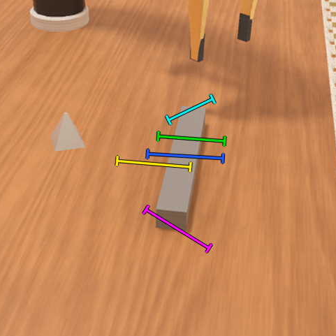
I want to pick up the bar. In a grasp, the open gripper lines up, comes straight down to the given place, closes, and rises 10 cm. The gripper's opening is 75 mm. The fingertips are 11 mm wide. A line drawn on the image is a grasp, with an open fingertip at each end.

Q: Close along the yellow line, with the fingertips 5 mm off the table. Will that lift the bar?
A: No
